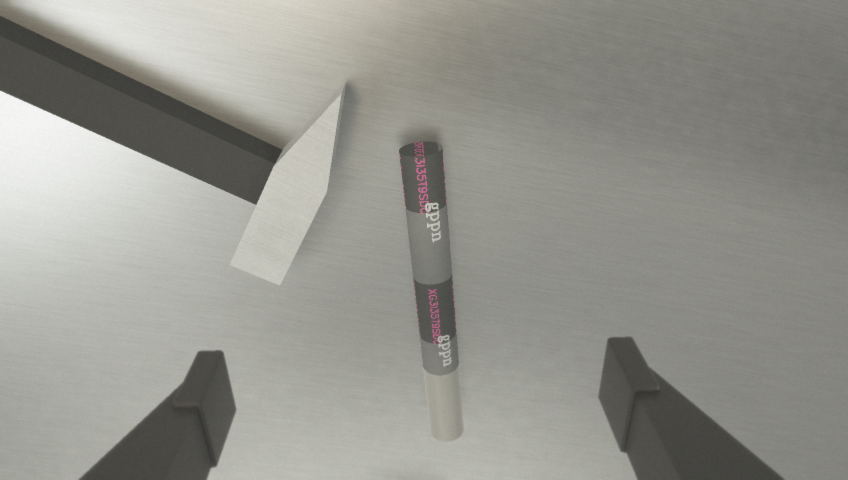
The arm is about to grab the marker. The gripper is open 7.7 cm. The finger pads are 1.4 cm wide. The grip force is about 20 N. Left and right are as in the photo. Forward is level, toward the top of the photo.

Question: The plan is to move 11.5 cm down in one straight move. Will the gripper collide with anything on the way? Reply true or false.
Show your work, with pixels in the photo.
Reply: Path of the gripper's tip: [417, 374] to [411, 171]
Height above the table: 11.8 cm to 0.3 cm
After 9.8 cm, a finger hits the hammer at [303, 211].
Answer: true

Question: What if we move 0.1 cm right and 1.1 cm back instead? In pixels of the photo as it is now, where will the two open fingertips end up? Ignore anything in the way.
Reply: [243, 420] and [598, 408]

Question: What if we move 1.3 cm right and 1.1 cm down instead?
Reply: [301, 346] and [644, 334]

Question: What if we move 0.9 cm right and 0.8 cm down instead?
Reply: [283, 355] and [633, 343]

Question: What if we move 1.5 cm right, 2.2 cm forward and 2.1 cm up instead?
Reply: [269, 362] and [748, 346]

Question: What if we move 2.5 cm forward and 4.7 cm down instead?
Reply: [264, 180] and [561, 172]

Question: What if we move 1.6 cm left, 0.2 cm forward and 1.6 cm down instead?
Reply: [178, 327] and [516, 316]

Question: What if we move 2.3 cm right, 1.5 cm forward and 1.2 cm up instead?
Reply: [330, 359] and [759, 344]
